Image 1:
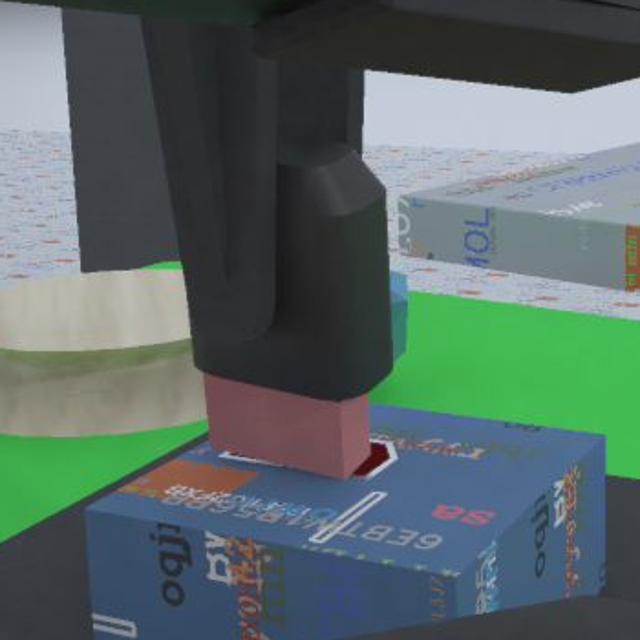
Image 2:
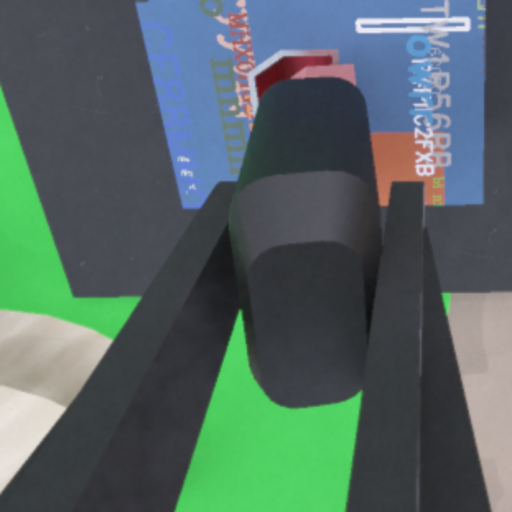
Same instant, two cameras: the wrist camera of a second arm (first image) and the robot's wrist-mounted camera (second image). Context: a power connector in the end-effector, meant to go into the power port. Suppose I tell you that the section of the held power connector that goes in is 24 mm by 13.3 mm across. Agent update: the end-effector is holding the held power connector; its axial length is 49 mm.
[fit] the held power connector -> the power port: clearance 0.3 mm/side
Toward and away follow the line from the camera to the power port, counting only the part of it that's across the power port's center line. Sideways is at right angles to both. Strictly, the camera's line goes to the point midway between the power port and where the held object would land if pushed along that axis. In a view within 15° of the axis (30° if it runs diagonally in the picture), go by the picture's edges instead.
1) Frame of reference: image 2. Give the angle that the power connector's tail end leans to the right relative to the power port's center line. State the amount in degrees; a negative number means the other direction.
+7
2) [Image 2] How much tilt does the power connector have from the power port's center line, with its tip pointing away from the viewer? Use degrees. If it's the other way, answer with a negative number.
+8
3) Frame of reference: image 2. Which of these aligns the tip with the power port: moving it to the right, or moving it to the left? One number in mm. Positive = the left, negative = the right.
+3.9
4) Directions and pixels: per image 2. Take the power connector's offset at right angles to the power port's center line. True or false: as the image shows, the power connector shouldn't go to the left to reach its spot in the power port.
False
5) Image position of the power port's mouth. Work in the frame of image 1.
[317, 451]
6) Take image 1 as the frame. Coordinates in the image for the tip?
[299, 444]
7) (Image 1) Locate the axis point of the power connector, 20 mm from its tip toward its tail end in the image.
[290, 328]
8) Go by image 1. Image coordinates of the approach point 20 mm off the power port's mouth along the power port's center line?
[312, 329]
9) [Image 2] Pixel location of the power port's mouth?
[299, 119]
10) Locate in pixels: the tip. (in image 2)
[319, 129]
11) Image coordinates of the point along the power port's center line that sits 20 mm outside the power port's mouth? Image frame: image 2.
[272, 184]
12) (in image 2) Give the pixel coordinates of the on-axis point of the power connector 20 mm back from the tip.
[317, 188]
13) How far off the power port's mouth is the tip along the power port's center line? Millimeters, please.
2.3 mm
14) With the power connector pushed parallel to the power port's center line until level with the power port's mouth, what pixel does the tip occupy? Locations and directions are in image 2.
[321, 123]
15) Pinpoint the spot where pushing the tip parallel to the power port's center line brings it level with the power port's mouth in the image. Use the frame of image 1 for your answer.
[299, 458]
